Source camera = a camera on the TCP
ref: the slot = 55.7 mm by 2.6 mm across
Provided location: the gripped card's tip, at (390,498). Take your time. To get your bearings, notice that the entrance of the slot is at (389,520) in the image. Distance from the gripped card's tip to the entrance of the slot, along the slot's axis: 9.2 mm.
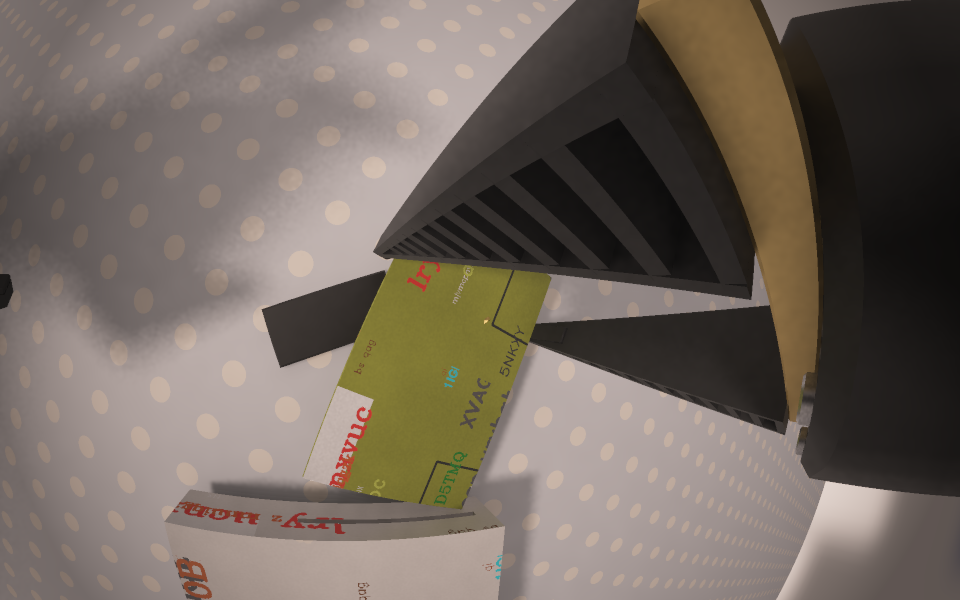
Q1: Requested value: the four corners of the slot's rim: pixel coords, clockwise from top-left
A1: (298,518), (473,511), (476,515), (297,522)
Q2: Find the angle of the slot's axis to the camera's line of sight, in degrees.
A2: 61°
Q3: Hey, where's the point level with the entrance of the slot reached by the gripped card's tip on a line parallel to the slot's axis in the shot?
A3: (390,524)
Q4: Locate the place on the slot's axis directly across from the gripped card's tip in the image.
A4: (389,494)
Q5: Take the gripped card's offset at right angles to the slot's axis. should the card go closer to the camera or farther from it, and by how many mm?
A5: farther from the camera, 3 mm
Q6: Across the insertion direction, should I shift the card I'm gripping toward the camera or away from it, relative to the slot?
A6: I should shift it away from the camera.
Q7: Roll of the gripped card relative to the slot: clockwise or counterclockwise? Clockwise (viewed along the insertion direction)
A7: Counterclockwise
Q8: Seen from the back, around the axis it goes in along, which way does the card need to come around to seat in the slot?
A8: Clockwise
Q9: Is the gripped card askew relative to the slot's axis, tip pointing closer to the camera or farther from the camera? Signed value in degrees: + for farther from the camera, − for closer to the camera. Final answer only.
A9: -4
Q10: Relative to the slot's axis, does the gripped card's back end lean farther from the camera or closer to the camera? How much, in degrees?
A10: Farther, 4°
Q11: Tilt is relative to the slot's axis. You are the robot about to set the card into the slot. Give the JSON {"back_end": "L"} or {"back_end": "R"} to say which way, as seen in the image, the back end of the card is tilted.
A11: {"back_end": "R"}
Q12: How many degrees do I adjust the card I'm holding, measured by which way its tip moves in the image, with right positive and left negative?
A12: 20°
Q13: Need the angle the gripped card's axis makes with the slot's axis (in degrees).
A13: 20°
